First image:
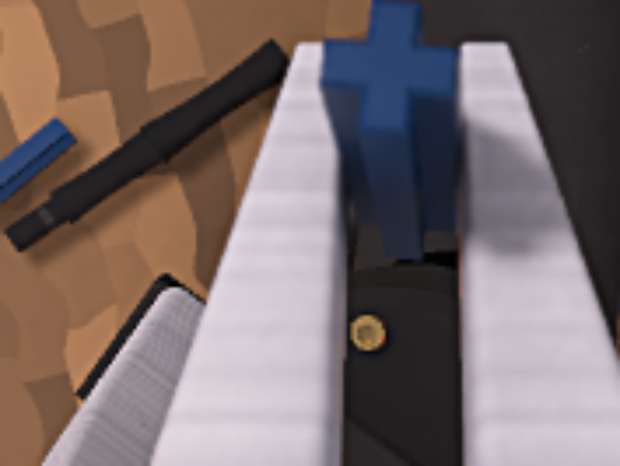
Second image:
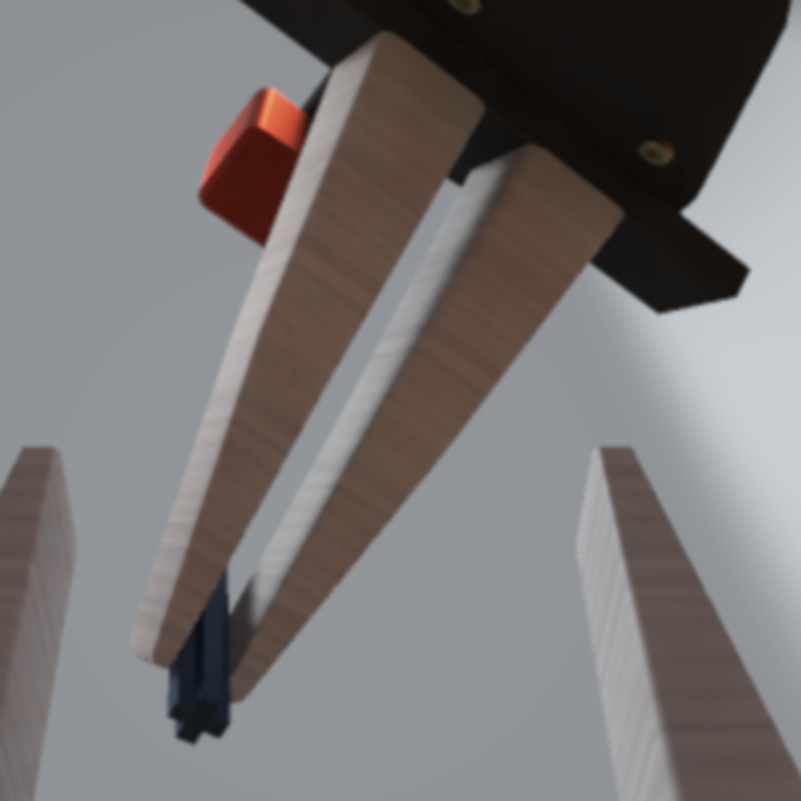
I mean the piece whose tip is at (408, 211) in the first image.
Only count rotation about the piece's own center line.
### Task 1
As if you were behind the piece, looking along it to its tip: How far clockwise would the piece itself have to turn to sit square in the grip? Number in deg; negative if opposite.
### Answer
-5

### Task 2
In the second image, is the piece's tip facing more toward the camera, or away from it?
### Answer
toward

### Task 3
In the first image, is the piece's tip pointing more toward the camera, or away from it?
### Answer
away

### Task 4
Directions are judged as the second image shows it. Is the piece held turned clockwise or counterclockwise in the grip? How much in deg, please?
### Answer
counterclockwise, 5 deg
